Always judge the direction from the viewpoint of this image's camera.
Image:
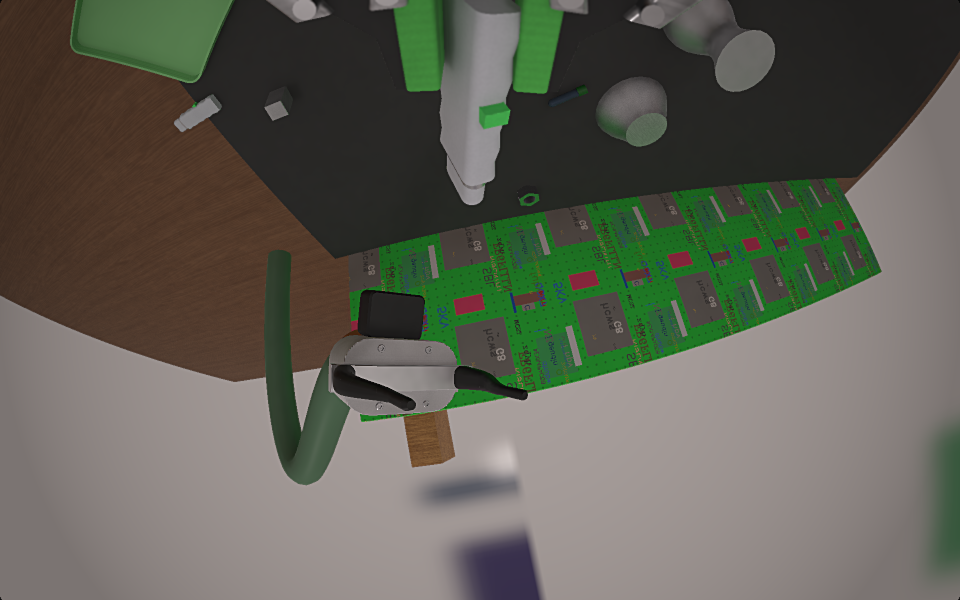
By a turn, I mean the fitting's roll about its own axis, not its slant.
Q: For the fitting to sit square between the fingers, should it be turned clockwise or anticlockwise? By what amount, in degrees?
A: 24.6 deg clockwise
